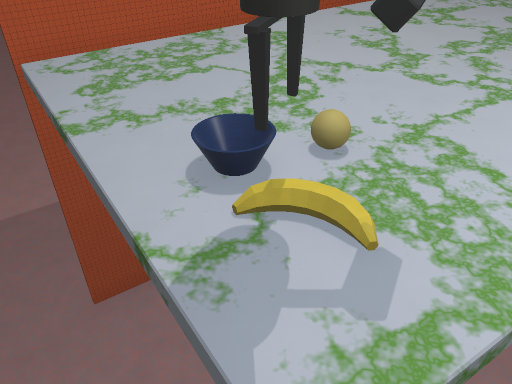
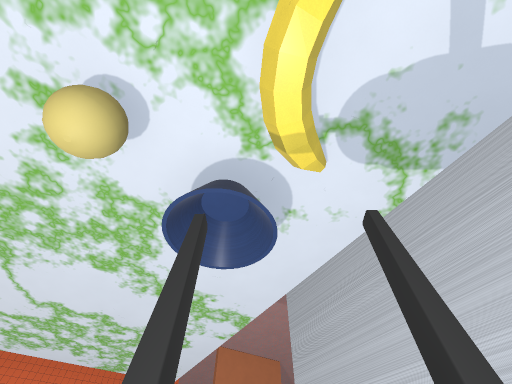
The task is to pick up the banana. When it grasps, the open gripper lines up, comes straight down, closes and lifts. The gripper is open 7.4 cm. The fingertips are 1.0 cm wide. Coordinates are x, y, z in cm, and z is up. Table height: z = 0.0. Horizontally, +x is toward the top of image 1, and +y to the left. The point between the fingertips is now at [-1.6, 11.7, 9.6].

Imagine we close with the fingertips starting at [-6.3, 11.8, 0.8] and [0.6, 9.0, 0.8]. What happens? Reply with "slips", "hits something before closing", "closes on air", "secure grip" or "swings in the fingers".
secure grip
